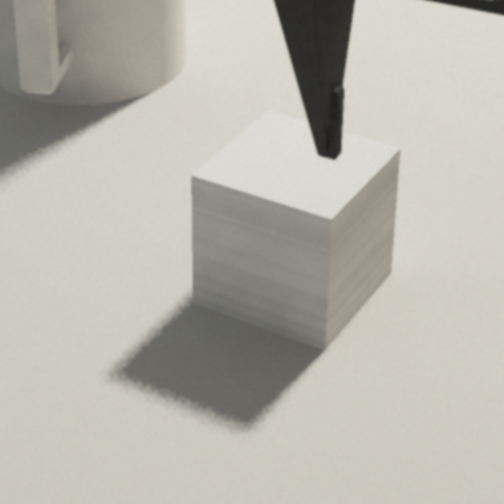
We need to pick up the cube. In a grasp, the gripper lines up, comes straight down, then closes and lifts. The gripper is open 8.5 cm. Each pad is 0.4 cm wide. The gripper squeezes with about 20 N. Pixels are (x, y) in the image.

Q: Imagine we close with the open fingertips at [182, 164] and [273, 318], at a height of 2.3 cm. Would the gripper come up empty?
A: Yes
